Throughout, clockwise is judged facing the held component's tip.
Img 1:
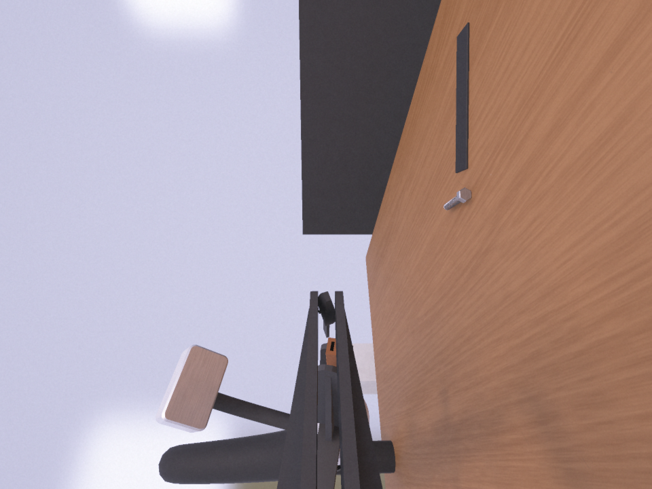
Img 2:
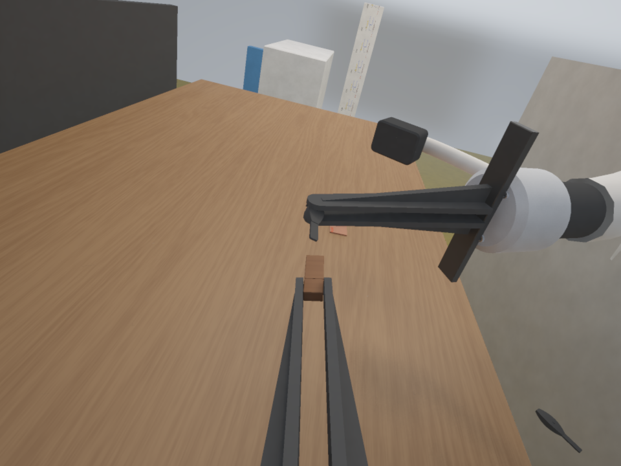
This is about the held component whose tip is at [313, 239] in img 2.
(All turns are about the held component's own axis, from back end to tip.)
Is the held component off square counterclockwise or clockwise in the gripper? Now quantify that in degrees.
Clockwise, 18°
